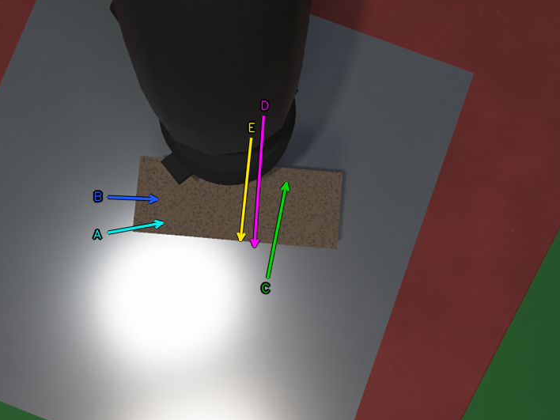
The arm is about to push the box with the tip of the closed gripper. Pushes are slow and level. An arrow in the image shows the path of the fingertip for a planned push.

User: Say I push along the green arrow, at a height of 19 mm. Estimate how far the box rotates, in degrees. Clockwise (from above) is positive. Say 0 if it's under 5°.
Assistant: -37
